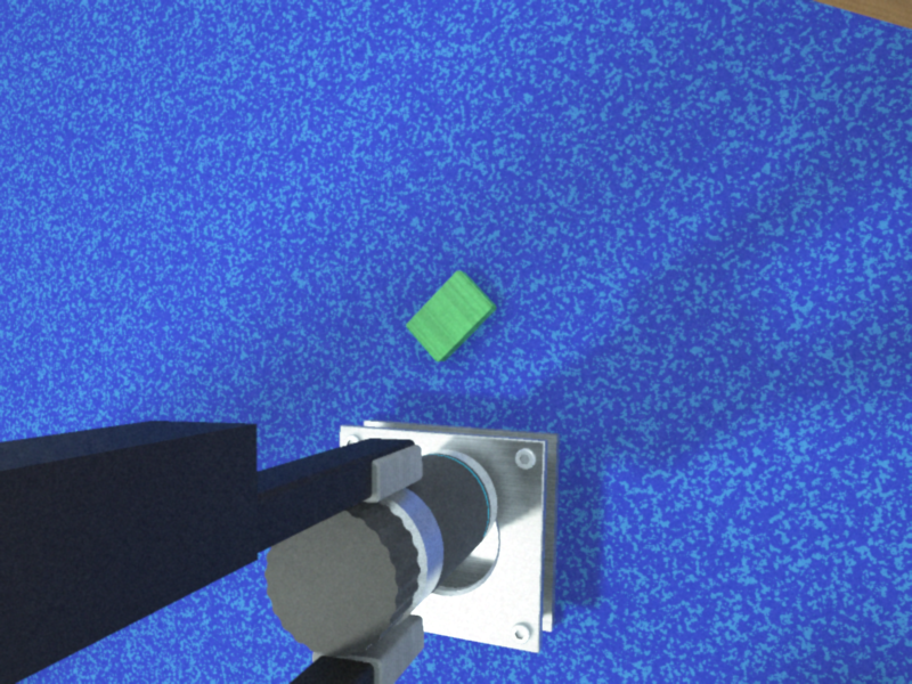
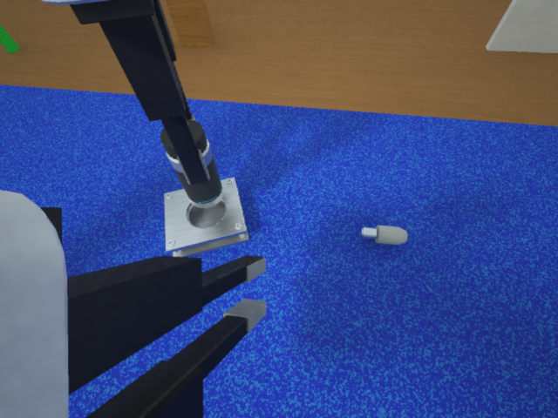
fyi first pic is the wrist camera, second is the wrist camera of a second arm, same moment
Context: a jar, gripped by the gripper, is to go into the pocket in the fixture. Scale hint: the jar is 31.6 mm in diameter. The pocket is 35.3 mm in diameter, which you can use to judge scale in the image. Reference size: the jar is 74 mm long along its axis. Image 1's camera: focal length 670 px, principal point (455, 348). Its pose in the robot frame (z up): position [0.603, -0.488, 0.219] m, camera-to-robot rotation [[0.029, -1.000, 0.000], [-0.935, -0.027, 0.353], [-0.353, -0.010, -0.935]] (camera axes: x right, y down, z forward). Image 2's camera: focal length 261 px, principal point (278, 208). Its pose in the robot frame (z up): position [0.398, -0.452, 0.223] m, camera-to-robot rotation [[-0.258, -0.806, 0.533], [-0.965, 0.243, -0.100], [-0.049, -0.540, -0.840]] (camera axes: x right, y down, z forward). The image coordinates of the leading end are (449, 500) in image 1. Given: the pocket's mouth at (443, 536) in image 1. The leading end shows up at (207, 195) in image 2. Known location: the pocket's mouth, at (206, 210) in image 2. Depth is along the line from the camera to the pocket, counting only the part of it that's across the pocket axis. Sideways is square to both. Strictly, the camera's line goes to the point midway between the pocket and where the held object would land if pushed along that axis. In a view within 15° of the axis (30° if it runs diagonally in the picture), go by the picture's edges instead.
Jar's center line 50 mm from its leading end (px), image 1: (380, 546)
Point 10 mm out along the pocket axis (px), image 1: (430, 544)
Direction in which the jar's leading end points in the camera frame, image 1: [0.31, 0.00, 0.95]
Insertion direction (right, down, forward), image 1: [0.35, 0.01, 0.94]
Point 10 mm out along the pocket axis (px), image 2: (203, 204)
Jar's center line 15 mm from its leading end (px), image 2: (203, 185)
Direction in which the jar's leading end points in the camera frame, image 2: [0.01, 0.54, 0.84]
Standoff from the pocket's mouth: 5 mm
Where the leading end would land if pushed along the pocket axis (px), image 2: (208, 198)
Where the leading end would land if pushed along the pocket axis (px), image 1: (455, 496)
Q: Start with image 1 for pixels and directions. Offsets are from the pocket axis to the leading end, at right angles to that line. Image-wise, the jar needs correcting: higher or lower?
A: Lower
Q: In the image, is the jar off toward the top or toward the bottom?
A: Top
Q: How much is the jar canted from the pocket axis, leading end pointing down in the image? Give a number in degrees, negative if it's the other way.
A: -1
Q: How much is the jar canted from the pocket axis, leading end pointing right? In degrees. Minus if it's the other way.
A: -2
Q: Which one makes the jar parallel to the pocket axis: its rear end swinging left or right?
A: Left
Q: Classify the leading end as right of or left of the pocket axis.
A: Right
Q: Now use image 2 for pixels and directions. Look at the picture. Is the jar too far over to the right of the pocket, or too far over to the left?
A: right
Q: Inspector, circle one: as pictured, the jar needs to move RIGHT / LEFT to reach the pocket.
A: Left
